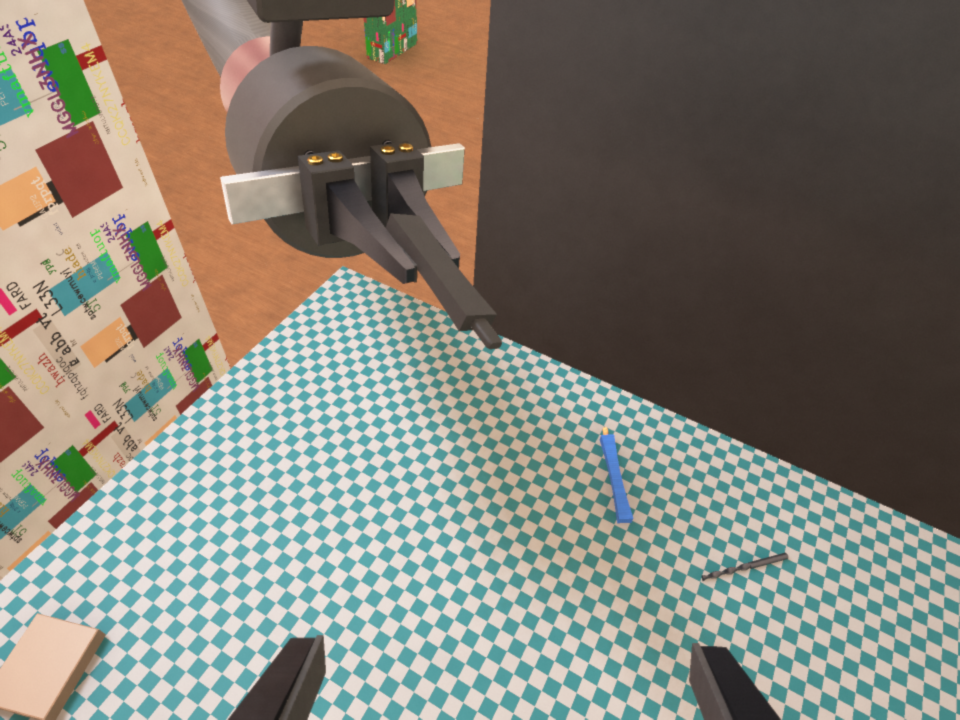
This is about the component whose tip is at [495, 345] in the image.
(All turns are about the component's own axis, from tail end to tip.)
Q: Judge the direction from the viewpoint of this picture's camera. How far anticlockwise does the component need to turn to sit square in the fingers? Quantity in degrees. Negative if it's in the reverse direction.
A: 17
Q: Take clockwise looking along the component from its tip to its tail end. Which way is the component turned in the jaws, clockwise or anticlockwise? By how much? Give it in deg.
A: Clockwise, 17°
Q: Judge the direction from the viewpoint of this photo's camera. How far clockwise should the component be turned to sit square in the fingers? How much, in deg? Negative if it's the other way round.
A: -17
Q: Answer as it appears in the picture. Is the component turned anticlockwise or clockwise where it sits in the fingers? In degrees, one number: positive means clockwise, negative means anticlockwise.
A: 17
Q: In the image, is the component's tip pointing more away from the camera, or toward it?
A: Toward
